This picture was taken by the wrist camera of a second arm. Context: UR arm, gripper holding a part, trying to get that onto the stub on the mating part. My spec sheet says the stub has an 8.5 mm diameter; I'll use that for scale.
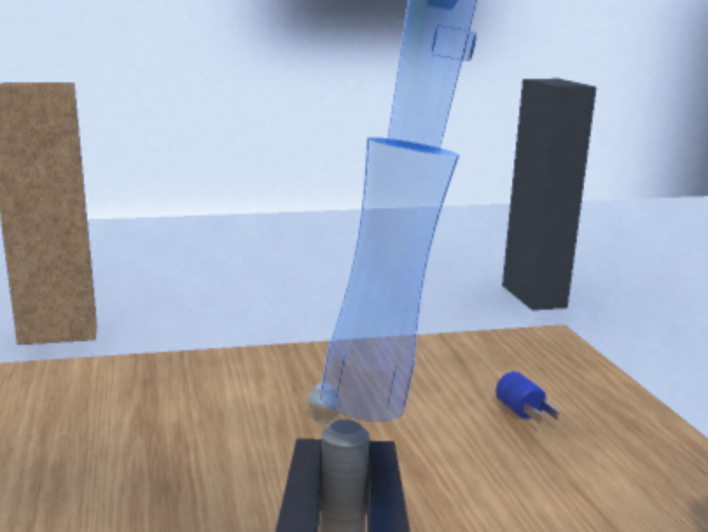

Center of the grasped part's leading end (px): [361, 403]
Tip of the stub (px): [345, 426]
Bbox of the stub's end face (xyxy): [330, 419, 360, 433]
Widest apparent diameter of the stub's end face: 30 px
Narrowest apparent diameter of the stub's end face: 15 px
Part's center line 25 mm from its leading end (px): [389, 267]
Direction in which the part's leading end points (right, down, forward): [-0.17, 0.94, 0.30]
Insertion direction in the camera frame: [-0.01, 0.93, 0.36]
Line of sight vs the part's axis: 67°
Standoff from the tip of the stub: 4.1 mm
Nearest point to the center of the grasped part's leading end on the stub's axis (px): [346, 405]
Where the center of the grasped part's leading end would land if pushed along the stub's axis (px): [361, 424]

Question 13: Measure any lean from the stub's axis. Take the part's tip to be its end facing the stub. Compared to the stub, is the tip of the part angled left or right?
Left.

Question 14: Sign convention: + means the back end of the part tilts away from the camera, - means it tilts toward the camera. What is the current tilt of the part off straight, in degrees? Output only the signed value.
+4

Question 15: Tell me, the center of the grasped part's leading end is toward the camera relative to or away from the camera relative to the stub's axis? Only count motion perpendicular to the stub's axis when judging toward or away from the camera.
Away
